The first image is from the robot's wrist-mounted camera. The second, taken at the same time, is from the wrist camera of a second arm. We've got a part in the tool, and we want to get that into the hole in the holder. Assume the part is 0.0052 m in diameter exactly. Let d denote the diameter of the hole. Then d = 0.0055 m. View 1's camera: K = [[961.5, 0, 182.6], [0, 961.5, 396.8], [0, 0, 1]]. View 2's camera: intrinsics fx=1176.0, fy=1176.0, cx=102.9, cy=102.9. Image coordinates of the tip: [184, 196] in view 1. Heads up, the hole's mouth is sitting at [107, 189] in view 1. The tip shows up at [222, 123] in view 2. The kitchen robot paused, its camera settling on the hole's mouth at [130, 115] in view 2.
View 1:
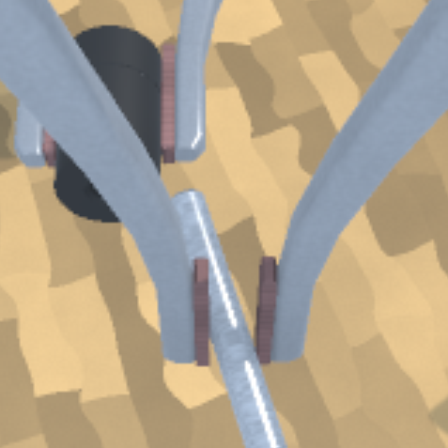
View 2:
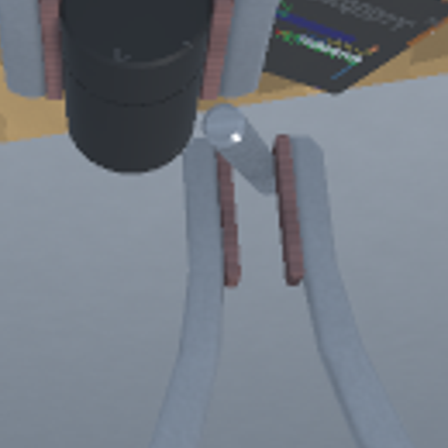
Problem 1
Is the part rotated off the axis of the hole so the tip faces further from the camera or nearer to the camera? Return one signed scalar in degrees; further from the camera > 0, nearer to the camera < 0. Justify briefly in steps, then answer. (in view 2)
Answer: Tip at [222, 123]
30 mm back along its center line: [261, 169]
If it were straight, that would be at [203, 222]
The difference has a component of 54.3 px further from the camera
At about 6.56 px/mm, that's 54.3 / 6.56 = 8.3 mm
Its tail end leans asin(8.3 / 30) = 16° that way, so its tip points nearer to the camera
=> -16
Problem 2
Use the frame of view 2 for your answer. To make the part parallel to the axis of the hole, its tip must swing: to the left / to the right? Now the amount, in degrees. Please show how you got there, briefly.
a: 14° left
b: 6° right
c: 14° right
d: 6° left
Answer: Tip at [222, 123]
30 mm back along its center line: [261, 169]
If it were straight, that would be at [203, 222]
The difference has a component of 52.1 px to the right
At about 7.22 px/mm, that's 52.1 / 7.22 = 7.2 mm
Its tail end leans asin(7.2 / 30) = 14° that way, so its tip points to the left
=> c
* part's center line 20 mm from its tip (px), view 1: [228, 329]
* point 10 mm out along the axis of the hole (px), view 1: [105, 249]
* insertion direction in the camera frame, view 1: [0.00, -0.89, 0.45]
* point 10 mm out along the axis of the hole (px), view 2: [129, 153]
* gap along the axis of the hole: 1.7 mm
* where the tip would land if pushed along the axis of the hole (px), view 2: [223, 116]
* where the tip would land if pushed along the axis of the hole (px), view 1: [184, 186]
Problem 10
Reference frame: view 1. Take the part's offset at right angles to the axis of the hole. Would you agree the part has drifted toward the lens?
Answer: Yes
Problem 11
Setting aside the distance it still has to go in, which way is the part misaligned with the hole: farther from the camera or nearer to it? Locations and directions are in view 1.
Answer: Nearer
